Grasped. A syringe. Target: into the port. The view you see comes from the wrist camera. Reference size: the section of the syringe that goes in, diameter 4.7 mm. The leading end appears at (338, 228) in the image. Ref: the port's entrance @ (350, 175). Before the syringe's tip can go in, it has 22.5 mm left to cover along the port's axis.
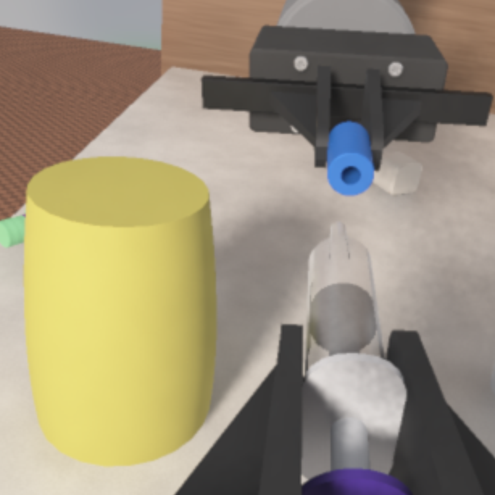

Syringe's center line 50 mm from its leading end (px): (345, 366)
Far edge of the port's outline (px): (351, 184)
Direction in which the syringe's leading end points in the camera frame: [0.04, -0.54, 0.84]
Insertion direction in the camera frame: [0.05, -0.57, 0.82]
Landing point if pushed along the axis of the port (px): (337, 188)
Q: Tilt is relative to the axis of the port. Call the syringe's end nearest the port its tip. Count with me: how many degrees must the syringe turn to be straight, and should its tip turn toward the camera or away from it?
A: 2 degrees, toward the camera.
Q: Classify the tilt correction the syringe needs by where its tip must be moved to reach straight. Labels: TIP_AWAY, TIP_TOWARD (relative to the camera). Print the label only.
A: TIP_TOWARD
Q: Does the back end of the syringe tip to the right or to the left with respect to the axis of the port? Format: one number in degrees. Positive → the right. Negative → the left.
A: +1
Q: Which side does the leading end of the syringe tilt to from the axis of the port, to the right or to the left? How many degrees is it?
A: Left, 1°
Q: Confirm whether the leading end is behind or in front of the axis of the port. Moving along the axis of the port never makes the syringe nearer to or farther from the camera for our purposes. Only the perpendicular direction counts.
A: Behind
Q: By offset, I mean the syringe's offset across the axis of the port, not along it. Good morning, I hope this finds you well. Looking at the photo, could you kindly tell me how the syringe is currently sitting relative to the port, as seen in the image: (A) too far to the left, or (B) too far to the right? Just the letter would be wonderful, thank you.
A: A
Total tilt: 2°
